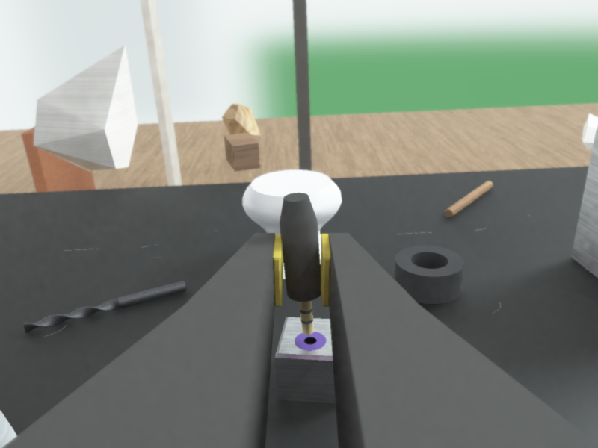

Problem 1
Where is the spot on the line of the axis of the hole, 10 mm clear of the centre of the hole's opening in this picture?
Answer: [309, 312]
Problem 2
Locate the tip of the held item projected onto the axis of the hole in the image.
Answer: [310, 332]
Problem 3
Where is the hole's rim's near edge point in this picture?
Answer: [310, 344]
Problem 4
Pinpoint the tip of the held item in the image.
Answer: [308, 332]
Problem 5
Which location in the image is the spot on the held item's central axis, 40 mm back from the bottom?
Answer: [297, 207]
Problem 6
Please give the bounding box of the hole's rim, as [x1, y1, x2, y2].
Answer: [303, 337, 316, 344]
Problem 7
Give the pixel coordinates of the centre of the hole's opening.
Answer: [310, 340]
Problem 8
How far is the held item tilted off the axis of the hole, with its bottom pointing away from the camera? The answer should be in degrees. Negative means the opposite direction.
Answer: 0.0
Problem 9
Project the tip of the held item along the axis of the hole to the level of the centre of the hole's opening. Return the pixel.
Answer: [308, 340]
